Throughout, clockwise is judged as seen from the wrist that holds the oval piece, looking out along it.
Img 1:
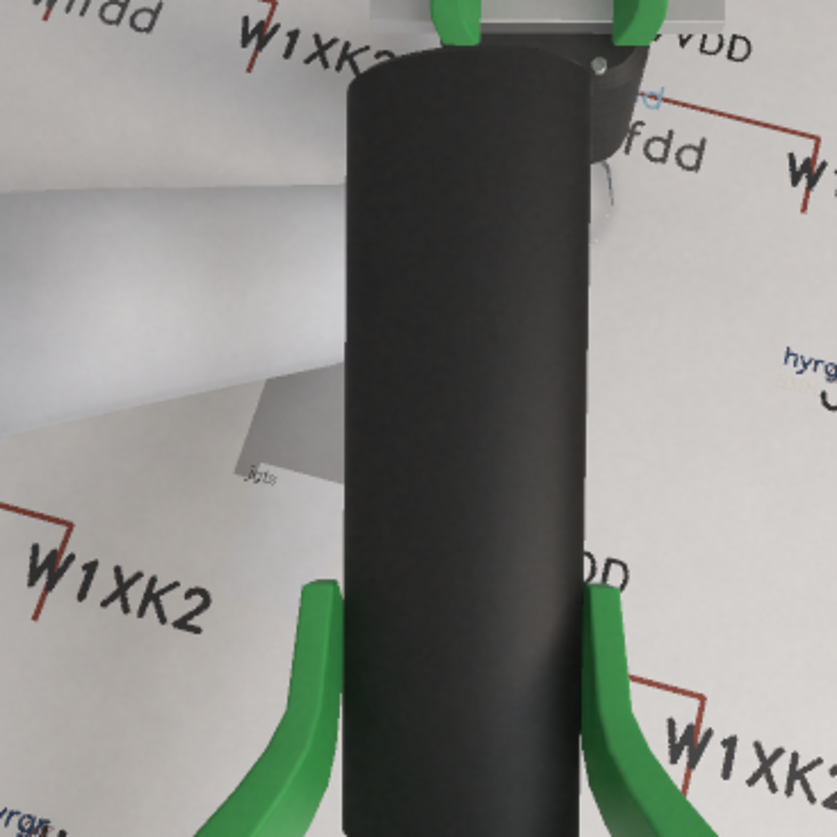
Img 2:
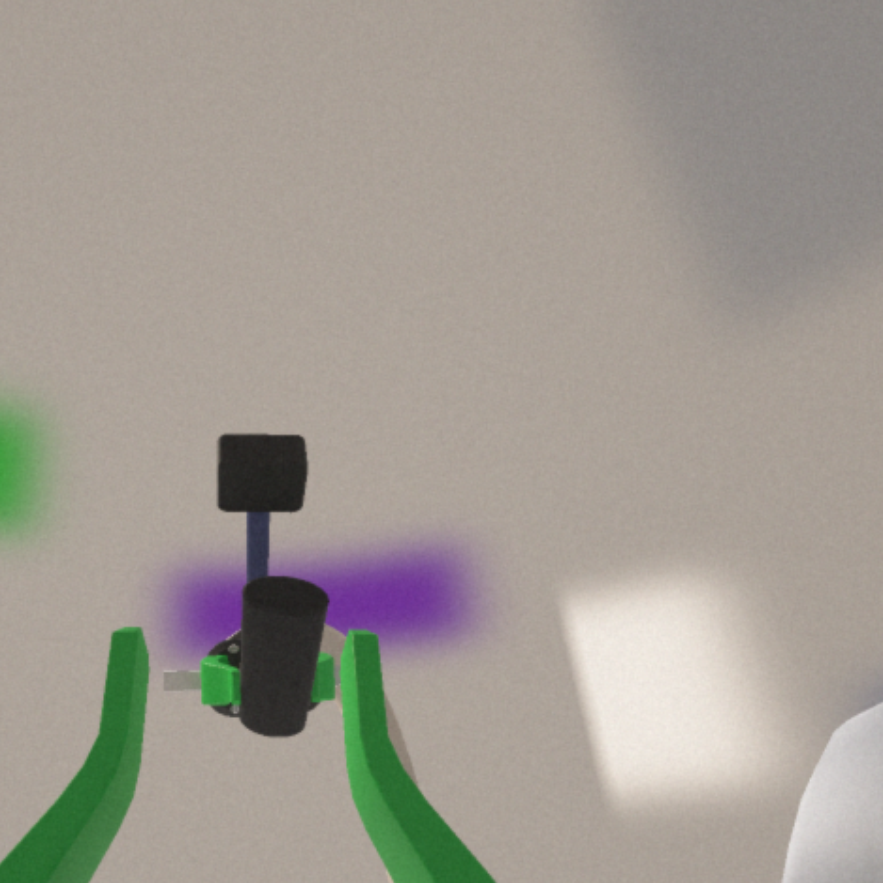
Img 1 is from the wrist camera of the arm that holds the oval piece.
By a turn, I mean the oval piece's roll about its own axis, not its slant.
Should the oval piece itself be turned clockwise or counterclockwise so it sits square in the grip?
Clockwise
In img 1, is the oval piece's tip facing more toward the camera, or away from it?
Away
